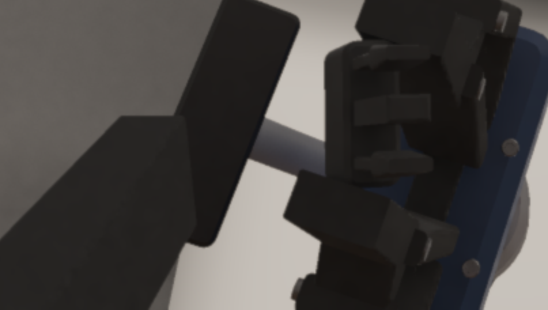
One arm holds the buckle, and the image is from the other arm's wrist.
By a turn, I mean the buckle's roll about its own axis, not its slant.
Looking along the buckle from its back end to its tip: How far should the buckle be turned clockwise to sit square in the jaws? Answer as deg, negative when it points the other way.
-22

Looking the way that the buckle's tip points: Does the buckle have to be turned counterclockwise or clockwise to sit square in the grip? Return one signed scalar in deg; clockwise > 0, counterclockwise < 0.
-22

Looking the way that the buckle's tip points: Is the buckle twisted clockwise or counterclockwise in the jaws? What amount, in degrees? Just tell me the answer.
22° clockwise

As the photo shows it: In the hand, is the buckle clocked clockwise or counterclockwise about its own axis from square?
counterclockwise
